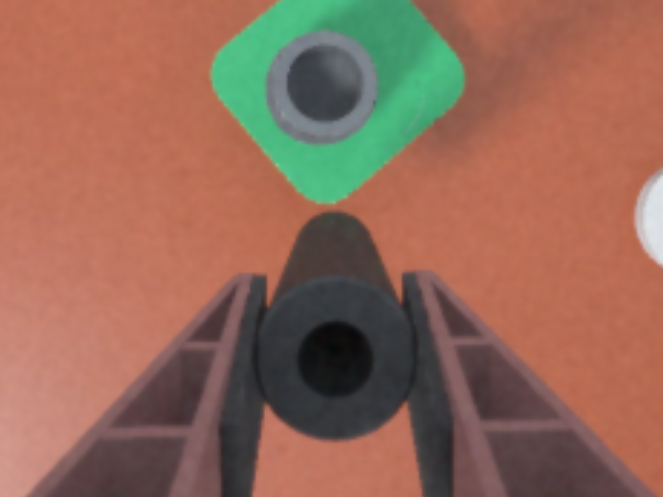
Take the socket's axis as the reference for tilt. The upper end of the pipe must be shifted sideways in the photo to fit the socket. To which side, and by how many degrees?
Right, 4°
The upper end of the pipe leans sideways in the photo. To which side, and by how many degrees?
Left, 4°
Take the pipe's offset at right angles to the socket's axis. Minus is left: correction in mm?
-1.7 mm
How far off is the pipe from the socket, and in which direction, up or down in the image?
43.1 mm down
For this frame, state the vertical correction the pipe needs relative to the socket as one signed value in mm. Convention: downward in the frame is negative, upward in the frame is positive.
+43.1 mm
